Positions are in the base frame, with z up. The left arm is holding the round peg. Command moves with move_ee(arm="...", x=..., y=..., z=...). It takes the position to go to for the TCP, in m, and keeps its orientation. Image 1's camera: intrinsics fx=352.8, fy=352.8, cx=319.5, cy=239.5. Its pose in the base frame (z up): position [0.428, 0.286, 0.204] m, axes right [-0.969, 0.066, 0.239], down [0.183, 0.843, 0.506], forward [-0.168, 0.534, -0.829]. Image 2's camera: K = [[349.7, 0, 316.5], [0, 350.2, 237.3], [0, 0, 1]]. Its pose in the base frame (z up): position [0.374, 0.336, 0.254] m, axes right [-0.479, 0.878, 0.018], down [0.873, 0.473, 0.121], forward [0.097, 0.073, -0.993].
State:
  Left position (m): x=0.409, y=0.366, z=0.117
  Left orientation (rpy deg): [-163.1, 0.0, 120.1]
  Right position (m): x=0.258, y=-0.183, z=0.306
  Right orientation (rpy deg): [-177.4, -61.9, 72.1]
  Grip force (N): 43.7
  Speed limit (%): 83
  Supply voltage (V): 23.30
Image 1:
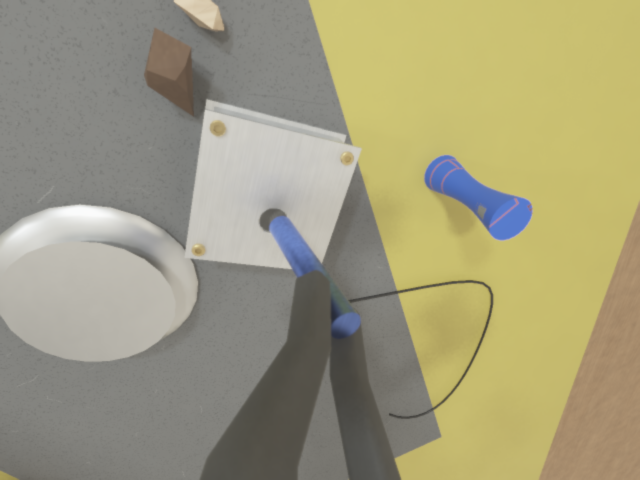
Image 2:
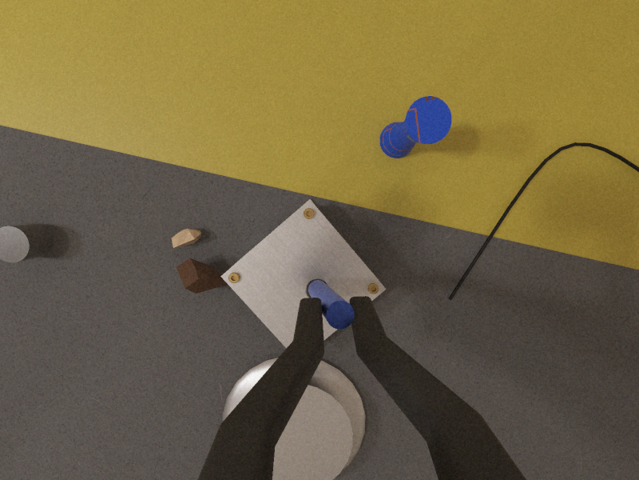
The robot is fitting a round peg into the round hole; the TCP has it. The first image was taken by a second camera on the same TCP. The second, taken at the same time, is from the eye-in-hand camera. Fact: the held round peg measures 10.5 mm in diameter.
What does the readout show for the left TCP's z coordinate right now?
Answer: 0.117
